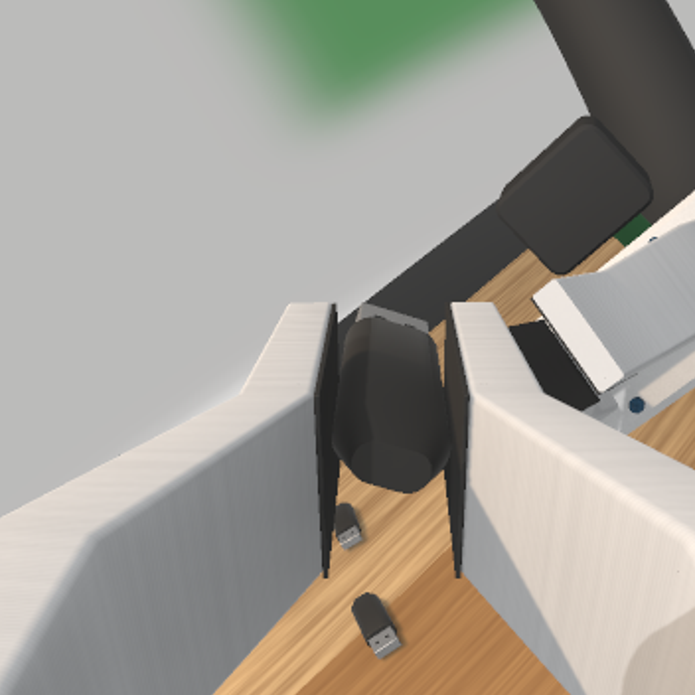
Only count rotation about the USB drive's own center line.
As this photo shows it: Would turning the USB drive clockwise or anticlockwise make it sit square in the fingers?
anticlockwise
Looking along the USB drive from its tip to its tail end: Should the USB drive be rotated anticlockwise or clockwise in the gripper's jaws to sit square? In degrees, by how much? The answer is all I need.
18° clockwise
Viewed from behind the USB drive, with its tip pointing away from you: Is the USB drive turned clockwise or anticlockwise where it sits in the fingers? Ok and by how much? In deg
18° clockwise
